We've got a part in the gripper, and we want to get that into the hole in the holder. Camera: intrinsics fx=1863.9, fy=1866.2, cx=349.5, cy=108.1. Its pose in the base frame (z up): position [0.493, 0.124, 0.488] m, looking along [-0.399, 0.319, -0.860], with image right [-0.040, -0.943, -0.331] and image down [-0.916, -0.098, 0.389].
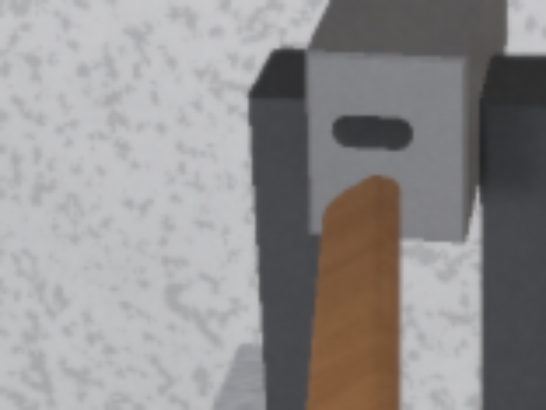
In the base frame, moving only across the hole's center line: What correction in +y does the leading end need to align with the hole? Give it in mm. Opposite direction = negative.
3

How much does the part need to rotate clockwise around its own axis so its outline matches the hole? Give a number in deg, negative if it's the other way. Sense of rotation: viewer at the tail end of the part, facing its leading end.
31

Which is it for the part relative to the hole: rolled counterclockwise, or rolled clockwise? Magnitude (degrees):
31 deg counterclockwise

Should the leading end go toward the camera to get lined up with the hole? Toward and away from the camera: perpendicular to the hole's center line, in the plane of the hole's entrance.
no

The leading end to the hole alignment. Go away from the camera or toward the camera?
away

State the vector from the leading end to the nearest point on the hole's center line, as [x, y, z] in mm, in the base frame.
[-5.3, 3.3, 0.6]

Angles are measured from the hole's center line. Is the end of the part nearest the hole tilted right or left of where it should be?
left

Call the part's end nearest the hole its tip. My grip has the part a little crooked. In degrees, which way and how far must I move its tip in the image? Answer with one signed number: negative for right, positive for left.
-7°

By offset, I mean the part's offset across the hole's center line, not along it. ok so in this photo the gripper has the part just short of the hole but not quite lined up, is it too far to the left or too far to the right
too far to the right

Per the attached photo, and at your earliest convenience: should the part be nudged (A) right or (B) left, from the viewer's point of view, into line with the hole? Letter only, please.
B

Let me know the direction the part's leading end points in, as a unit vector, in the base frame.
[0.00, 0.31, -0.95]

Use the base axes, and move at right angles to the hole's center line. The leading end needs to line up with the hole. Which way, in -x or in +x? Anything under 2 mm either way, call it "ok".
-x

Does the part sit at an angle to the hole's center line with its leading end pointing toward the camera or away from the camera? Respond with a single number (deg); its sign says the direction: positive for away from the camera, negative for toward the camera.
3

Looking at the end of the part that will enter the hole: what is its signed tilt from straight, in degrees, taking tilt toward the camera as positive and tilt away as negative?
-3°

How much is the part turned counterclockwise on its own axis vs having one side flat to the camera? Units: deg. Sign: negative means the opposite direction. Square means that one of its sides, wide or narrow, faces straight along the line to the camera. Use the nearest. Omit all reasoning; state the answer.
34

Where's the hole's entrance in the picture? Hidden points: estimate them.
(372, 132)

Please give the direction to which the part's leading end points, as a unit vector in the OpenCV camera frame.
[0.03, -0.40, 0.91]

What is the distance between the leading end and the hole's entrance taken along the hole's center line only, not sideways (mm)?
31

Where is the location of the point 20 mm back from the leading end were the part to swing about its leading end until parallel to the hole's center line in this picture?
(338, 259)

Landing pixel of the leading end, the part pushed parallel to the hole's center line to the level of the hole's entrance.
(392, 101)

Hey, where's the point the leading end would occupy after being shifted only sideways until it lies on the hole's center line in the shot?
(340, 224)
